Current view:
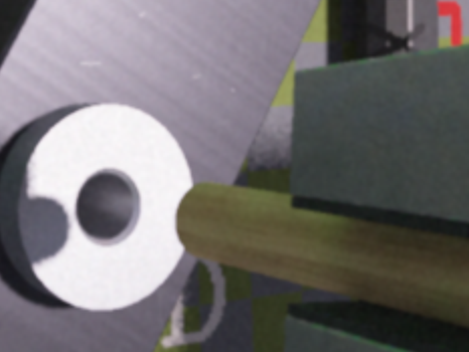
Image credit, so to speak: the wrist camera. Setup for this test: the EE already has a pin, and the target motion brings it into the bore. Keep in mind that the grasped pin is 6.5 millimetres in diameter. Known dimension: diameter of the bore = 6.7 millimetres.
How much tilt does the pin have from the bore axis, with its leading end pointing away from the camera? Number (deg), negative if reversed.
0.0
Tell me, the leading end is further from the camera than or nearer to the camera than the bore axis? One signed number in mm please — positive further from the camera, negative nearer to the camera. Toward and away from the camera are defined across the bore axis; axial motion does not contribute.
-0.5
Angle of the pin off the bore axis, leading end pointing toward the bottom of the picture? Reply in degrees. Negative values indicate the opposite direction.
0.1
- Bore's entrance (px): (108, 207)
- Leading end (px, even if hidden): (199, 218)
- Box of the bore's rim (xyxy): [79, 173, 137, 241]
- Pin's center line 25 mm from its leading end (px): (443, 269)
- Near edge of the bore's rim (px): (79, 200)
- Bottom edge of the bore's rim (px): (101, 240)
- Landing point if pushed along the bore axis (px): (105, 198)
